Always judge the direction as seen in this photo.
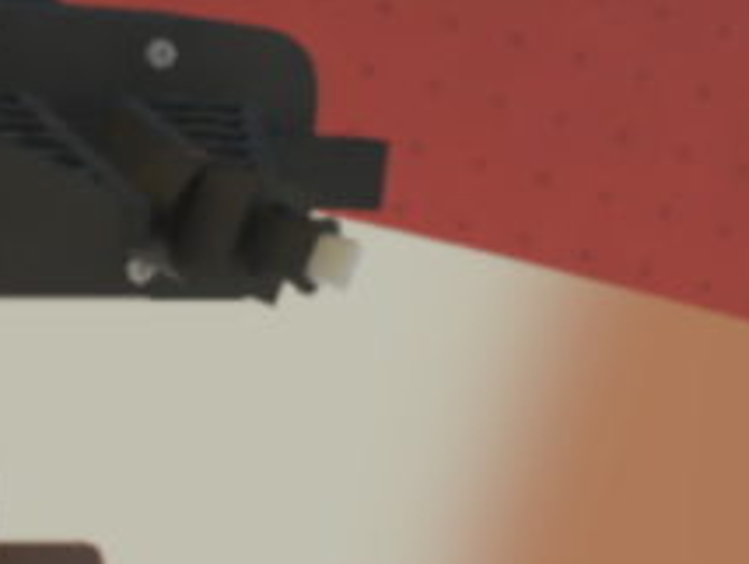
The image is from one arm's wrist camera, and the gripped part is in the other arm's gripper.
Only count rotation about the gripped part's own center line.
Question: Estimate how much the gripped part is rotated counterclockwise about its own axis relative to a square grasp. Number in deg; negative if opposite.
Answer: -20
